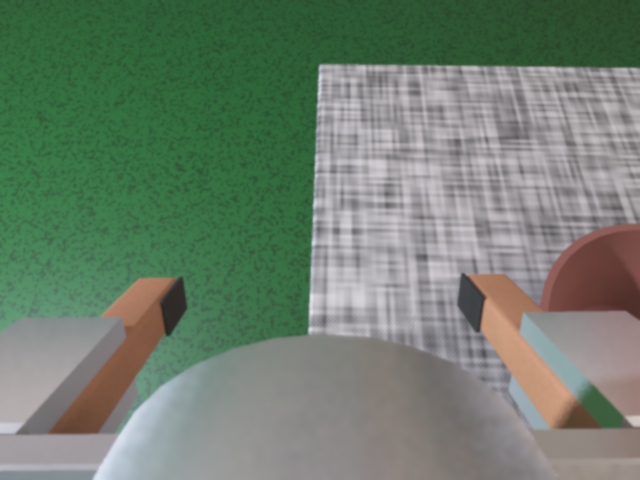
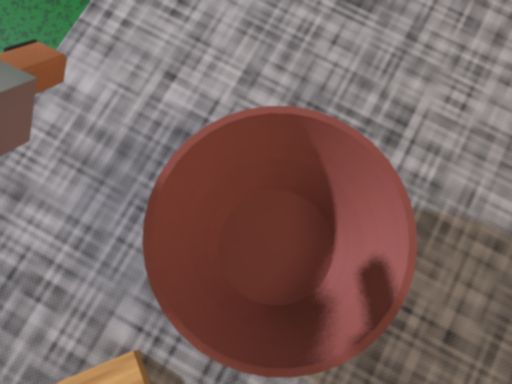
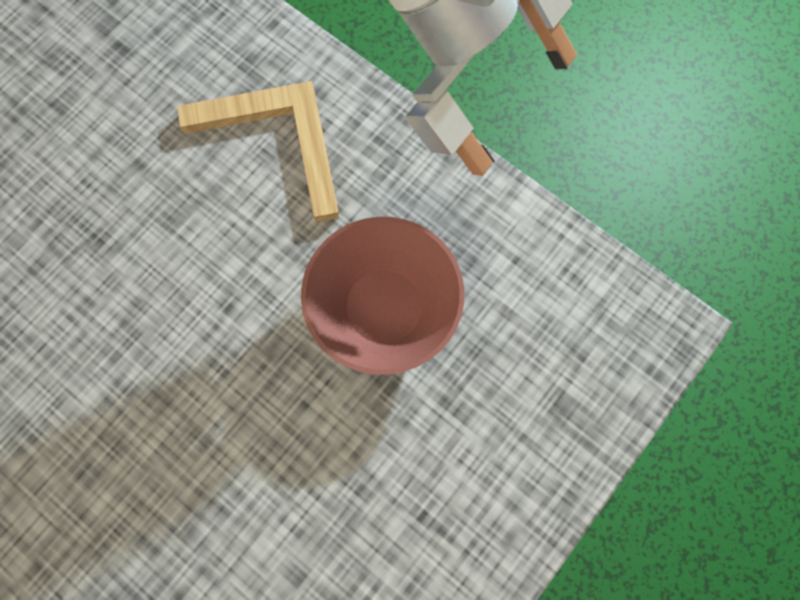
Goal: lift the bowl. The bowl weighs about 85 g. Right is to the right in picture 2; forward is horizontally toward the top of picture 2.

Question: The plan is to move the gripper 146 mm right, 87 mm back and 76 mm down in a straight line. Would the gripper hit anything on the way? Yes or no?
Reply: Yes
